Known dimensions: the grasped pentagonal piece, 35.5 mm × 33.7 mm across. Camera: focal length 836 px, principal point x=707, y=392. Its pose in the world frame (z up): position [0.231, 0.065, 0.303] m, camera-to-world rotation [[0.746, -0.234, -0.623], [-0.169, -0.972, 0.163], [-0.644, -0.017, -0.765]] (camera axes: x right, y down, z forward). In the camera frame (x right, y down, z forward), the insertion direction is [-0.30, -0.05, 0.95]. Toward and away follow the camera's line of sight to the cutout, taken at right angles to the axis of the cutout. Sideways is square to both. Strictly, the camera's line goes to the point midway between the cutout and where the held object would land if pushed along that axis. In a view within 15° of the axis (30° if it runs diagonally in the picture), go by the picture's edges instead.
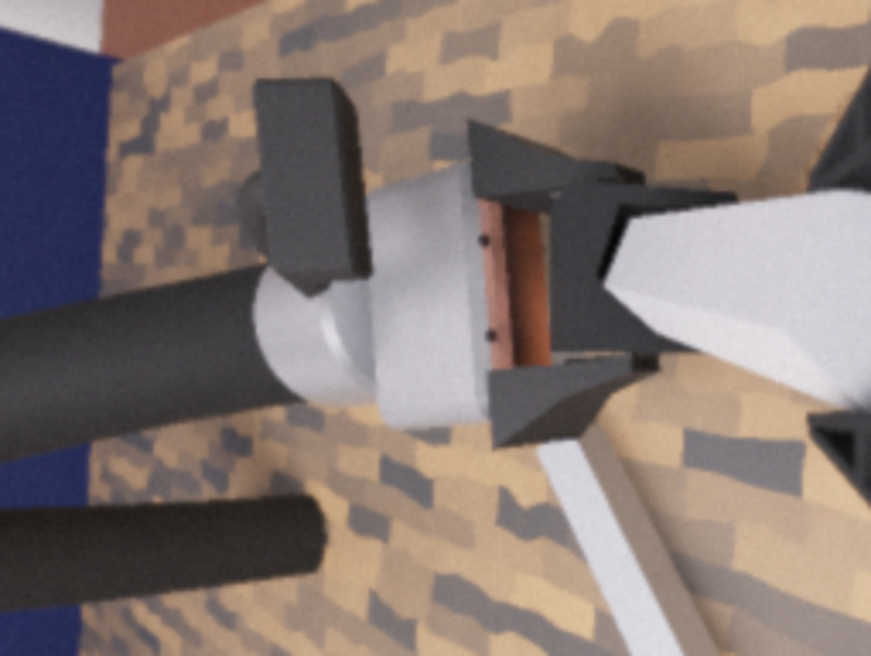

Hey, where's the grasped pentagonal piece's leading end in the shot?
x=662, y=272

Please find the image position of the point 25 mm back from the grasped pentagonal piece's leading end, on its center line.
x=683, y=274

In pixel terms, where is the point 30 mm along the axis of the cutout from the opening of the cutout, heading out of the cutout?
x=682, y=247

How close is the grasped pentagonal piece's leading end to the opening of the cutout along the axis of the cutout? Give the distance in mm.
Unclear at this size: roughly 0 to 23 mm. A closer look would settle it.

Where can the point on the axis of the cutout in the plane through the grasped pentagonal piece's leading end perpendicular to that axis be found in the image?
x=662, y=256

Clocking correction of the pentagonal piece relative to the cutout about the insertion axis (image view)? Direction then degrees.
CCW 2.8 deg

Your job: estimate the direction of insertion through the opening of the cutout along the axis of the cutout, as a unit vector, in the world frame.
[-0.81, 0.25, -0.54]

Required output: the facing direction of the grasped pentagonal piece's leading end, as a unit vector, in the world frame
[-0.77, 0.37, -0.53]

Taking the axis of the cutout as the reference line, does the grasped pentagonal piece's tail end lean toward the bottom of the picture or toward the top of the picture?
down

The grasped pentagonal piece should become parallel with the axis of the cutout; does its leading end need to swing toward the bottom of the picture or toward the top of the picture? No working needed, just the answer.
down
